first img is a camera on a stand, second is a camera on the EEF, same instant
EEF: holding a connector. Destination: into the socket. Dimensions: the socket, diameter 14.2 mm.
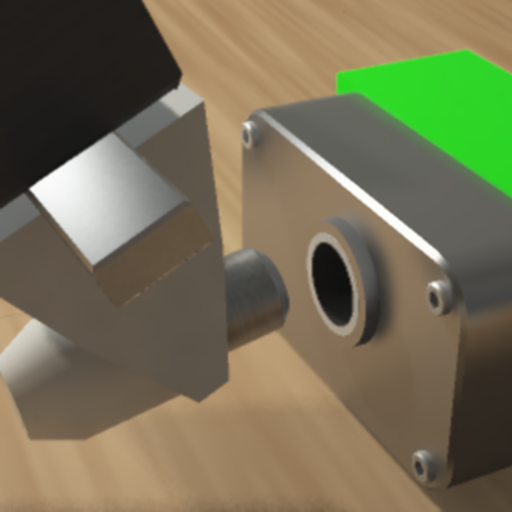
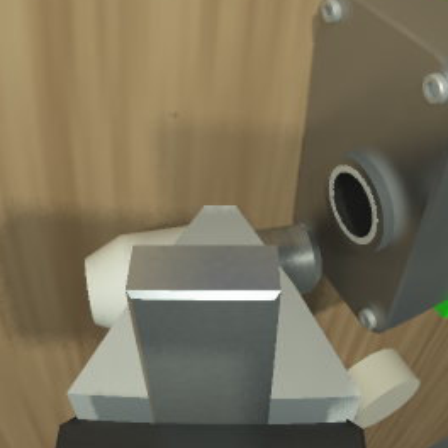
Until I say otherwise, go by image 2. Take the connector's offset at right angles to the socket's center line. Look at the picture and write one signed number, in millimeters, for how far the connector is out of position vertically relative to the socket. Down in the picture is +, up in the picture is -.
+7 mm
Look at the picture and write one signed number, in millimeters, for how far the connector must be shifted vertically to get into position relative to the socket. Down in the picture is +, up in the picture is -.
-7 mm
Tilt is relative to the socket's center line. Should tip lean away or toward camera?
away
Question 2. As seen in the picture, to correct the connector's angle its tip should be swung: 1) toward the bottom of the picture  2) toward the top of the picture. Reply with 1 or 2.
2
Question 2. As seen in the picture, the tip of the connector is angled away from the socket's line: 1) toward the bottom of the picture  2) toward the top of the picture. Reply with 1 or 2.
1
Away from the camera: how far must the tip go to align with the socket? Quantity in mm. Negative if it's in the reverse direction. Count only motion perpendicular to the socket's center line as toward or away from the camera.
0
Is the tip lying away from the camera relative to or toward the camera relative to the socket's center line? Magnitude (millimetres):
0 mm
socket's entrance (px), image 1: x=332, y=284
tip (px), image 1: x=274, y=282
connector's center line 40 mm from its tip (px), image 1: x=32, y=391
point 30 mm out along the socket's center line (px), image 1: x=161, y=328
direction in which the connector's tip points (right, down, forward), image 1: [0.88, -0.39, 0.28]
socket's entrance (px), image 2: x=352, y=205
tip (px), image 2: x=313, y=256
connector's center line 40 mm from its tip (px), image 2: x=107, y=288
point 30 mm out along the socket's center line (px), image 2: x=219, y=251
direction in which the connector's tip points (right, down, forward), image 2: [0.97, -0.13, 0.20]
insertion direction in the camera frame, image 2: [0.90, -0.27, 0.34]
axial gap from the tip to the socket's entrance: 13 mm
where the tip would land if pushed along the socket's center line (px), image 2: x=364, y=236
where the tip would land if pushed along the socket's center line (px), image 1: x=345, y=264
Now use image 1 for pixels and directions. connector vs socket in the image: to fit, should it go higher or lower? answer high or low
low
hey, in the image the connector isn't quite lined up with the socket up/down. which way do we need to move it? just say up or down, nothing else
down
